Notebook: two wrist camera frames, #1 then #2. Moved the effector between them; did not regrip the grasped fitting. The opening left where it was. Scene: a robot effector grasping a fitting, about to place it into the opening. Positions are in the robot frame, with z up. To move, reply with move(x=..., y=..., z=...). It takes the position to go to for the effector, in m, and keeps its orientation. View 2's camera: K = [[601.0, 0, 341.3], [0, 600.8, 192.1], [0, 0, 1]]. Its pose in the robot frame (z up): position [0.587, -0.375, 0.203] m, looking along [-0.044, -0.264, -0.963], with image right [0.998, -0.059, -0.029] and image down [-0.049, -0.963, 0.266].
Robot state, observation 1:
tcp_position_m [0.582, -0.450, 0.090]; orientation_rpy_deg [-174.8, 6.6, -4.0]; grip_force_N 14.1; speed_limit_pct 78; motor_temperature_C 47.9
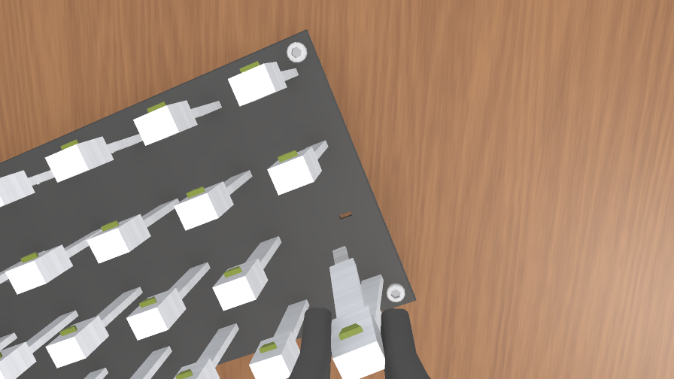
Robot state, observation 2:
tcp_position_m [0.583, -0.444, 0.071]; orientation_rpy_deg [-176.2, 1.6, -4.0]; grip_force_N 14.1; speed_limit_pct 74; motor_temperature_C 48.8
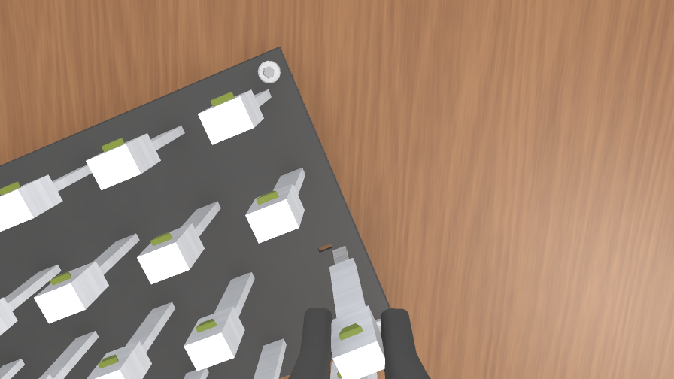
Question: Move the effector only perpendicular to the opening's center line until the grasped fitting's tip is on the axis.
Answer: move(x=0.578, y=-0.446, z=0.071)
